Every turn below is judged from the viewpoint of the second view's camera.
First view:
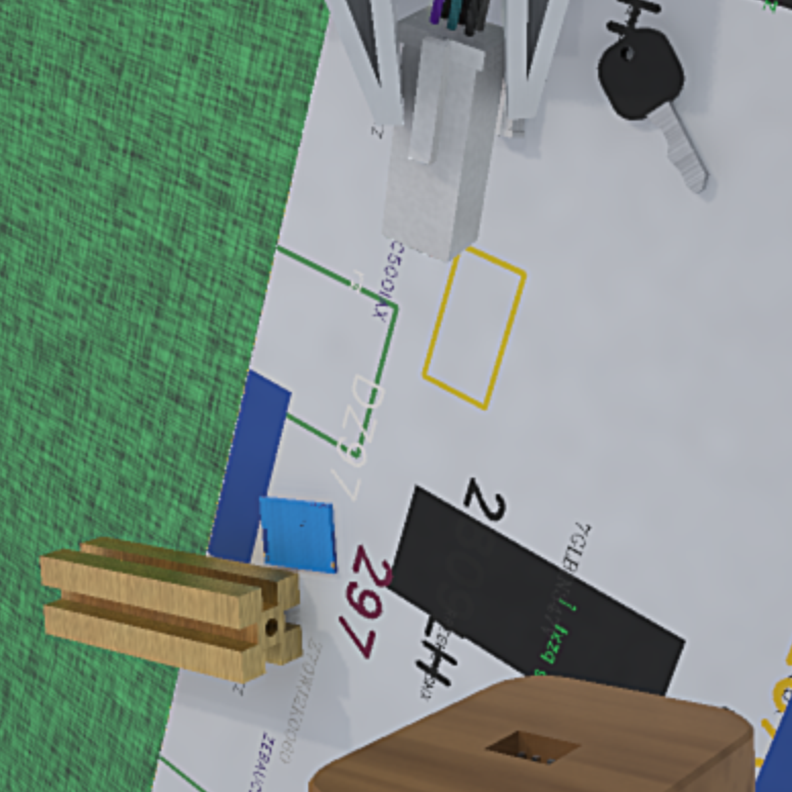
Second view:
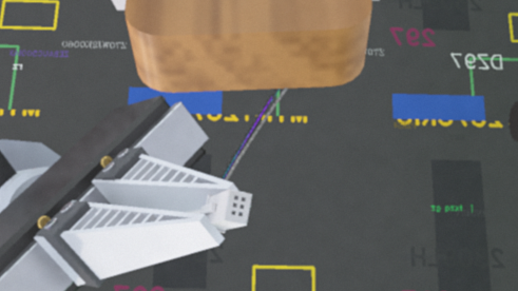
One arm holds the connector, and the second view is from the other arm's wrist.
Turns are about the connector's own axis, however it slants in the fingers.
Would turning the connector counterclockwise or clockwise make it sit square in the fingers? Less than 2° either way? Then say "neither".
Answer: clockwise
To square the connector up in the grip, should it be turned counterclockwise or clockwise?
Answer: clockwise
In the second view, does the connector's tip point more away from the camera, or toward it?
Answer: toward
